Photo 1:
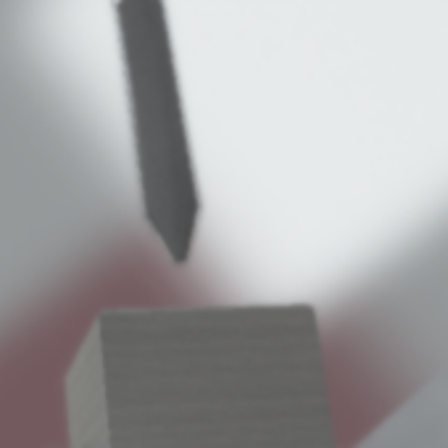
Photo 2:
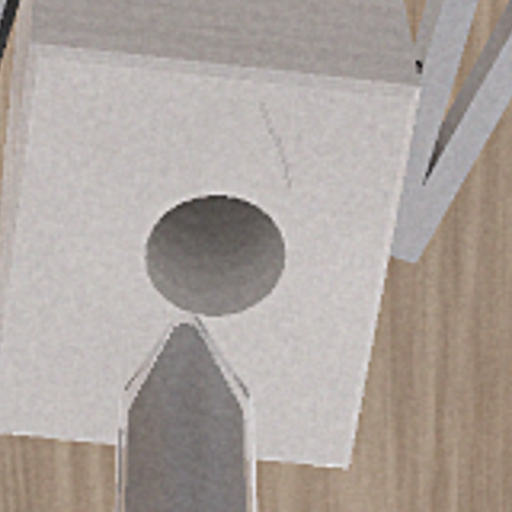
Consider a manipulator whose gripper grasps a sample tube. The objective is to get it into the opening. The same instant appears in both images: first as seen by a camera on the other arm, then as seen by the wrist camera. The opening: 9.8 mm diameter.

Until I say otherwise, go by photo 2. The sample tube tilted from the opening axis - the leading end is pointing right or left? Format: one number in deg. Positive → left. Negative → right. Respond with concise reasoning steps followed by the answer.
Leading end at [185, 325]
10 mm back along its center line: [185, 437]
If it were straight, that would be at [188, 418]
The difference has a component of 3.6 px left
At about 16.07 px/mm, that's 3.6 / 16.07 = 0.2 mm
Its rear end leans asin(0.2 / 10) = 1° that way, so its leading end points right
Final answer: -1
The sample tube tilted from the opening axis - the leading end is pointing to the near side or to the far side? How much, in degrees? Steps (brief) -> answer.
Leading end at [185, 325]
10 mm back along its center line: [185, 437]
If it were straight, that would be at [188, 418]
The difference has a component of 19.8 px to the far side
At about 13.41 px/mm, that's 19.8 / 13.41 = 1.5 mm
Its rear end leans asin(1.5 / 10) = 9° that way, so its leading end points to the near side
Final answer: 9 degrees to the near side
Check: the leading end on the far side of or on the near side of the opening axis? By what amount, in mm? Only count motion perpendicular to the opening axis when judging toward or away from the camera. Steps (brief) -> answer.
Photo 2: leading end at [185, 325], opening at [215, 256]
Photo 1: leading end at [181, 263], opening at [169, 339]
Let g be the gap along the axis, d the offset away from photo 2's camera, and s the offset to the right in photo 2
s ≈ -2.2 mm
In photo 2 it looks 4.3 mm out along the axis: 0.54 g + 0.84 d + 0.01 s = 4.3
In photo 1 it looks 10.0 mm out along the axis: 0.97 g - 0.24 d + 0.11 s = 10.0
Solving: g = 10.2 mm, d = -1.4 mm
Final answer: 1.4 mm to the near side
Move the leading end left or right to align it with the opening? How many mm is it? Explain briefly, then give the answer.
Leading end at [185, 325], opening at [215, 256]
Gap along the axis ≈ 10.3 mm
Pushed straight in, it lands at [183, 239]
Its miss has a component of 31.5 px left
Scale that way ≈ 14.42 px/mm
Offset = 31.5 / 14.42 = 2.2 mm
Final answer: 2.2 mm right
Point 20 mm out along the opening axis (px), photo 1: [155, 201]
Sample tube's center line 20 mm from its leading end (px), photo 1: [161, 142]
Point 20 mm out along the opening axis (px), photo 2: [224, 433]
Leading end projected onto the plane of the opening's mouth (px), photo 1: [189, 336]
